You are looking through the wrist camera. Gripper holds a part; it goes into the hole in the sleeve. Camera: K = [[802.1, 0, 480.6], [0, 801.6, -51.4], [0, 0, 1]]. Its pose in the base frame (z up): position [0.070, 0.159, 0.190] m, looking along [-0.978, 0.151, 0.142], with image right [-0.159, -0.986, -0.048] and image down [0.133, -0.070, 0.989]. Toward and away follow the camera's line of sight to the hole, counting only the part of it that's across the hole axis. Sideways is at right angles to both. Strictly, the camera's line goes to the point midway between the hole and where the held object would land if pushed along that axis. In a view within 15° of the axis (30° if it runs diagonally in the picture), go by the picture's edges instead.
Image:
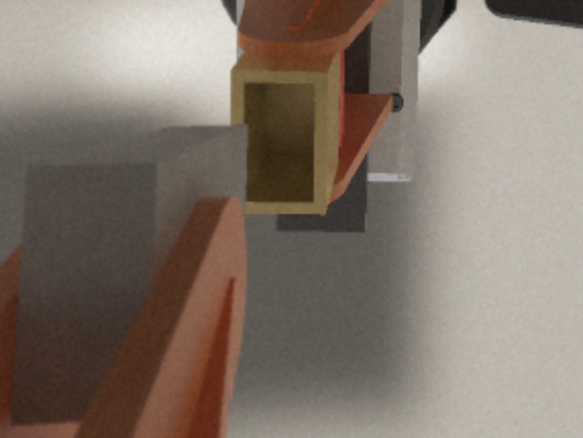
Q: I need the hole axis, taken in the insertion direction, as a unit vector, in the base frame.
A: [-0.97, 0.22, -0.03]
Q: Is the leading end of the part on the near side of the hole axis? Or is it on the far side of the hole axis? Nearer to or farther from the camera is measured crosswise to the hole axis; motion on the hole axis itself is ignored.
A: Near side
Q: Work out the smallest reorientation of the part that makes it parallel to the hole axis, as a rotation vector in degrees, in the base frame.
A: [-4, -18, 2]
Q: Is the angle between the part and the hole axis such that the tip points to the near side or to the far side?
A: Far side
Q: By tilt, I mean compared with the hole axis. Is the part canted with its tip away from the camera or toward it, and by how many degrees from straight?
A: Tip away from the camera, 17.8°
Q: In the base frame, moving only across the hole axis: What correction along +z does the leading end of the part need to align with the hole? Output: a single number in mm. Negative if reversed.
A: 3.4
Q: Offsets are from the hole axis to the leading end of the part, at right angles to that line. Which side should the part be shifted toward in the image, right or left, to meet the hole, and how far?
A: Right, 5.8 mm
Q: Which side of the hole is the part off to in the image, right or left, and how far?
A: Left, 5.8 mm
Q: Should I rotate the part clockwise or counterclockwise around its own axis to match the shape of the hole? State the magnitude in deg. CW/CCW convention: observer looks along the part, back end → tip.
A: 2.0° clockwise
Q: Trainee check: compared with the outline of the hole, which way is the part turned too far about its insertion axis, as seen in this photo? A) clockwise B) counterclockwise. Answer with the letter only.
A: B
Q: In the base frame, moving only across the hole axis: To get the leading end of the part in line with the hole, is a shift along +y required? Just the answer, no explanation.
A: No
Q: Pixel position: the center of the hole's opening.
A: x=278, y=143
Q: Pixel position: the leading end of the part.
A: x=206, y=200
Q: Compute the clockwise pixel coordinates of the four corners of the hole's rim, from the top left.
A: x=243, y=82, x=315, y=83, x=313, y=203, x=243, y=202
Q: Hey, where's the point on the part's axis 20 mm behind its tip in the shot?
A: x=166, y=230
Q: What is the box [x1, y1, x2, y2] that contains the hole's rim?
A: [243, 82, 315, 203]
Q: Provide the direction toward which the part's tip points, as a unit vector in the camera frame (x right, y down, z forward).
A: [-0.11, 0.14, 0.98]
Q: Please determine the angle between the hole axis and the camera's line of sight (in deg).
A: 25.6
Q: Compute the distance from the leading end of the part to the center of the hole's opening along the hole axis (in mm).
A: 26.5
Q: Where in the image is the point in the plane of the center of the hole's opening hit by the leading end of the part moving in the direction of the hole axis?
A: x=249, y=124
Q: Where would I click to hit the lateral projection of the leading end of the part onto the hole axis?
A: x=243, y=224
